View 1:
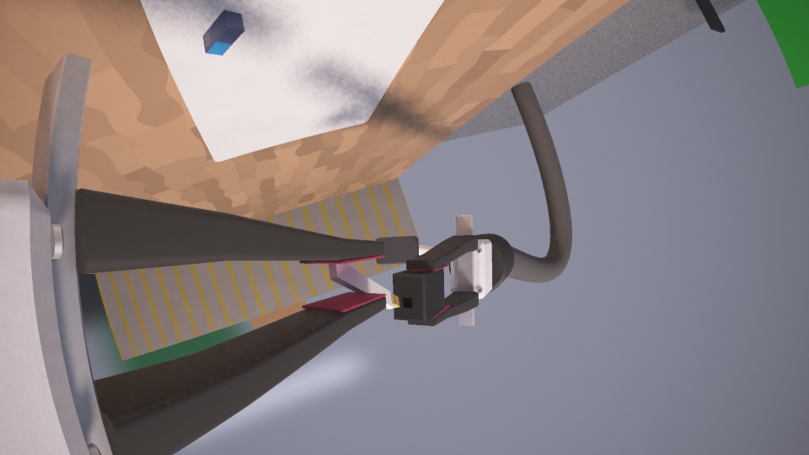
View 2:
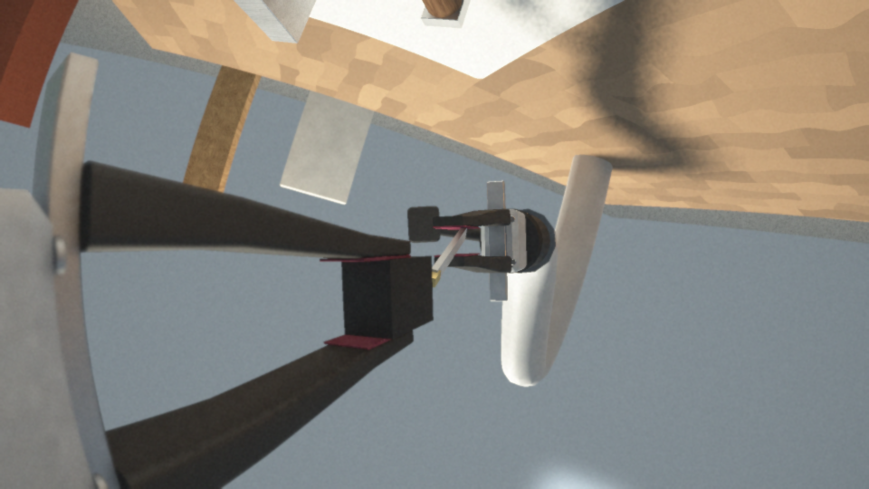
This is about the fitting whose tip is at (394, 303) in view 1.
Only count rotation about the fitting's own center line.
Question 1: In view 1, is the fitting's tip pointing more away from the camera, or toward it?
away
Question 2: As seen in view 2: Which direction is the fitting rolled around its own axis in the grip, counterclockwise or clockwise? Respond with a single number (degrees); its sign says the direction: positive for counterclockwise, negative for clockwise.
-16.4
